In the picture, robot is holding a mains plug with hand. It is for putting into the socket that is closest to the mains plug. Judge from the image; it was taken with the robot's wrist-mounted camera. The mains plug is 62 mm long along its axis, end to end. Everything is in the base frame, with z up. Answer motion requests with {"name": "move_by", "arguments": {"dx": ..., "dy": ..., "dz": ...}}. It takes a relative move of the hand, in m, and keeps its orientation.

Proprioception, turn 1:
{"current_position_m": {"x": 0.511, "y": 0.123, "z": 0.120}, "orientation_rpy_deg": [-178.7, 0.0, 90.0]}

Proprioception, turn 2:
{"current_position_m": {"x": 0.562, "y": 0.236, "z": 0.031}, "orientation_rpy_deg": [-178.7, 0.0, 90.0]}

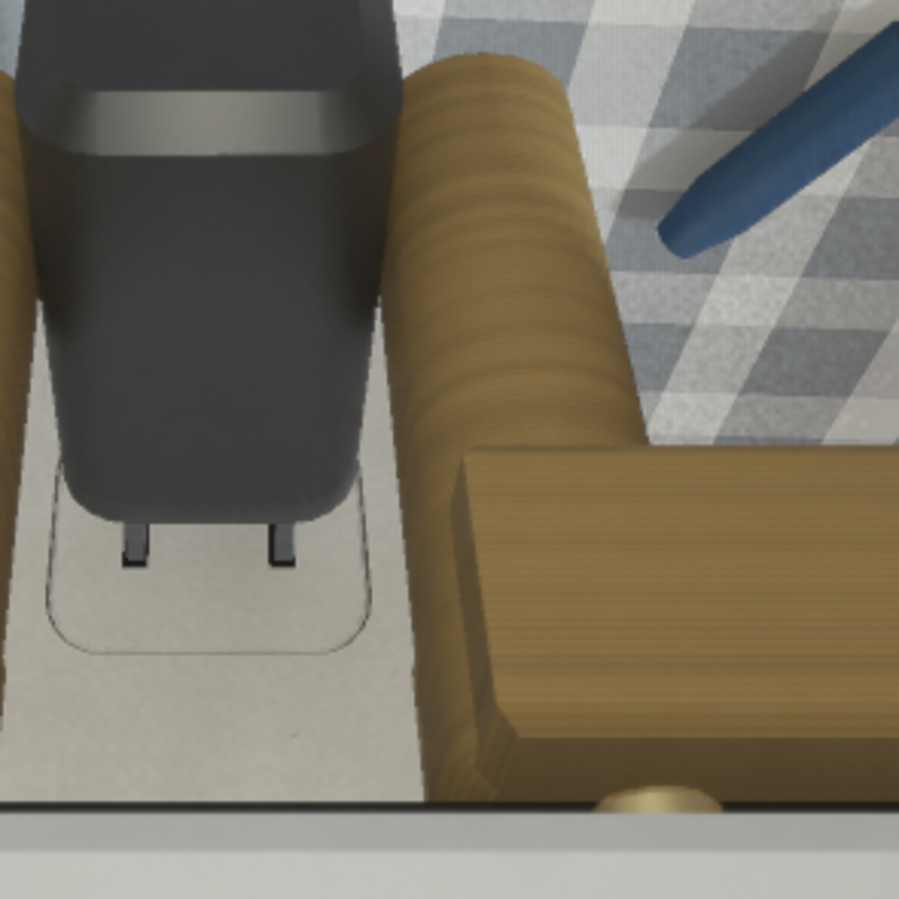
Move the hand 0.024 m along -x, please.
{"name": "move_by", "arguments": {"dx": -0.024, "dy": 0.000, "dz": 0.000}}
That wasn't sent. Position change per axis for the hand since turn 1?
{"x": 0.051, "y": 0.113, "z": -0.089}
